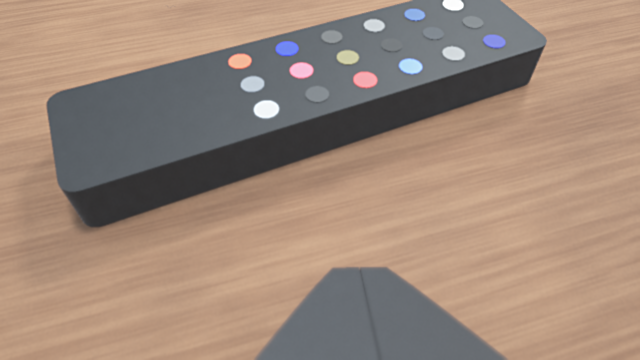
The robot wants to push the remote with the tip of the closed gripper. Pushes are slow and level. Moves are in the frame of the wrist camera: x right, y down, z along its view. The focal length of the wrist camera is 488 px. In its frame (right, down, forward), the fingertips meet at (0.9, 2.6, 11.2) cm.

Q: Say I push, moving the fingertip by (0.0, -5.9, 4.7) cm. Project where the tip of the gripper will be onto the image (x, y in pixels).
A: (347, 79)

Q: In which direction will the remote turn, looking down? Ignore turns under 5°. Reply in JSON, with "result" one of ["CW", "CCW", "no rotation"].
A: {"result": "CCW"}

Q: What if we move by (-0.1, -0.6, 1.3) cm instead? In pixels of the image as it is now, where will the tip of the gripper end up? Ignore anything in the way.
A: (350, 256)

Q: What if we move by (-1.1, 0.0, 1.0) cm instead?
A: (312, 283)
